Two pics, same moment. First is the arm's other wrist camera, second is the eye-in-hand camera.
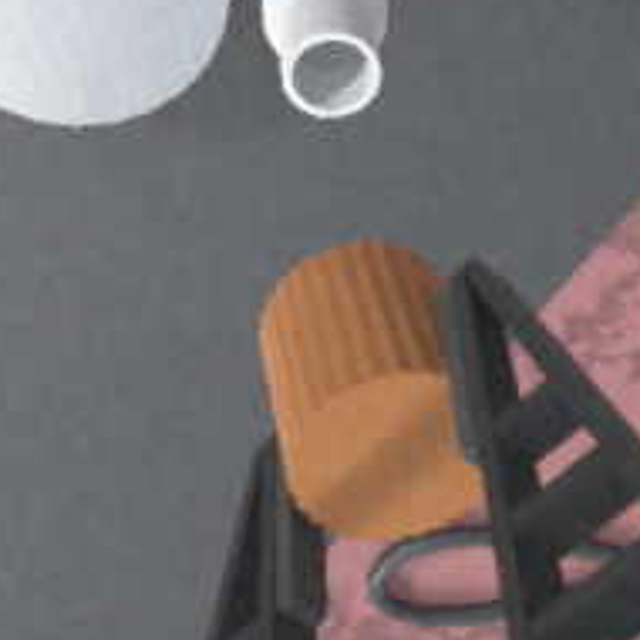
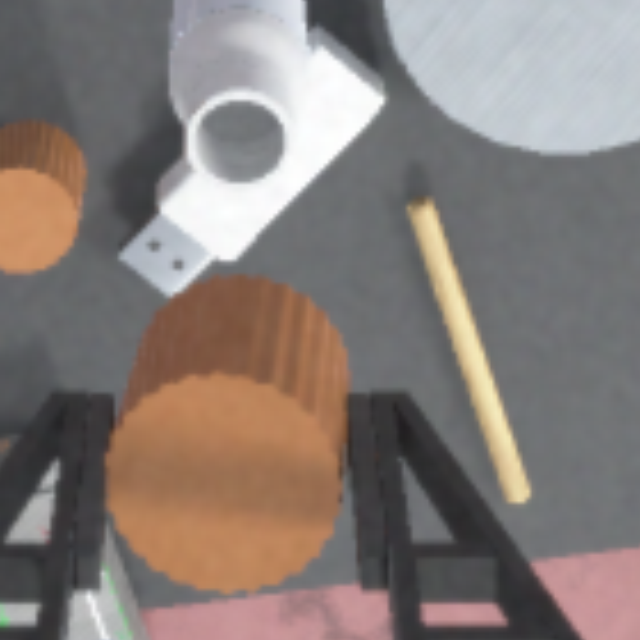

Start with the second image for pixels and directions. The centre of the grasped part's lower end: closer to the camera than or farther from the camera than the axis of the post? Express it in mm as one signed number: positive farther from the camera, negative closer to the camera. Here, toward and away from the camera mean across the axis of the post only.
0.0

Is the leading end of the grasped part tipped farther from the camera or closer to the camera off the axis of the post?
Farther

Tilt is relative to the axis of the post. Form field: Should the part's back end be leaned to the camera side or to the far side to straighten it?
The back end should be leaned 5° to the far side.

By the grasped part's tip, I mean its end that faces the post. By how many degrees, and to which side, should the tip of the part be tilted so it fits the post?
5° to the left
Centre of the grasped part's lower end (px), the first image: (357, 322)
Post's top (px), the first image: (332, 75)
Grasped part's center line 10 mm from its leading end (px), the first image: (379, 396)
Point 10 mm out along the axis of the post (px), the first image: (336, 119)
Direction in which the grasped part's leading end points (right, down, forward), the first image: [-0.16, -0.43, 0.89]
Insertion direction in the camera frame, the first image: [-0.03, -0.46, 0.89]
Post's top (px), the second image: (240, 141)
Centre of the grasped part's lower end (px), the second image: (242, 373)
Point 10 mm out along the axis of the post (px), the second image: (240, 184)
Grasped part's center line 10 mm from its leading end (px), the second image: (231, 434)
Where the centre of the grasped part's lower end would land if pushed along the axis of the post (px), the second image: (240, 141)
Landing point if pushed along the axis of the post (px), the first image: (332, 75)
